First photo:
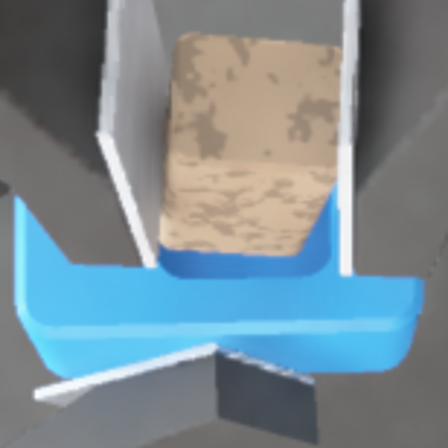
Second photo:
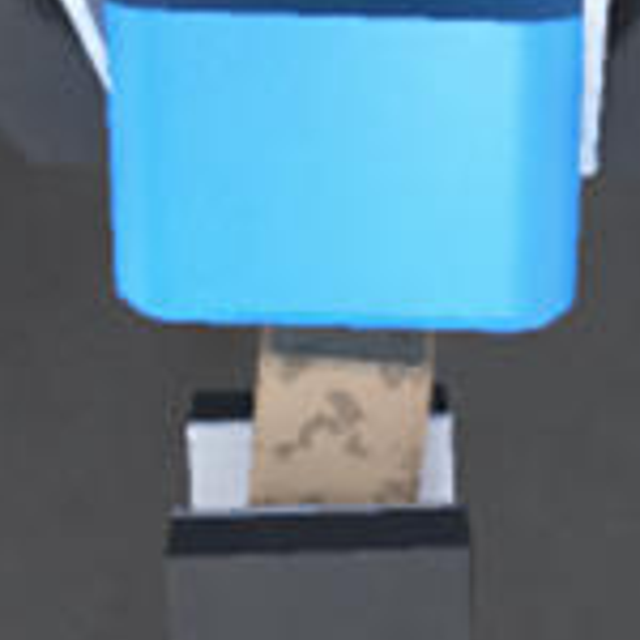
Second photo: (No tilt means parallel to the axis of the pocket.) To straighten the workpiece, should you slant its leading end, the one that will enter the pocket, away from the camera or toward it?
away

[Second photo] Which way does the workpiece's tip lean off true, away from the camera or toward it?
Toward

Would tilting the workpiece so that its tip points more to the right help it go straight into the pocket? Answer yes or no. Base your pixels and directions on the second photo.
no

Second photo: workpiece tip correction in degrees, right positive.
-5.1

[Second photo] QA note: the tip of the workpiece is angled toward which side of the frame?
Right

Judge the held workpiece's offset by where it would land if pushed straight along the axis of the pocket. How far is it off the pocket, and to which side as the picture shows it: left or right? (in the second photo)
2 mm to the left

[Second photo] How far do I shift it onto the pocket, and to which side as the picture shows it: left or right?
2 mm to the right

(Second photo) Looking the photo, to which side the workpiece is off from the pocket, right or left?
Left

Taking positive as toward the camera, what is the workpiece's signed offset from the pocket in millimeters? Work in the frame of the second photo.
+1 mm

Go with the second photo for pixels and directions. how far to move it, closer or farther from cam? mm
farther, 1 mm
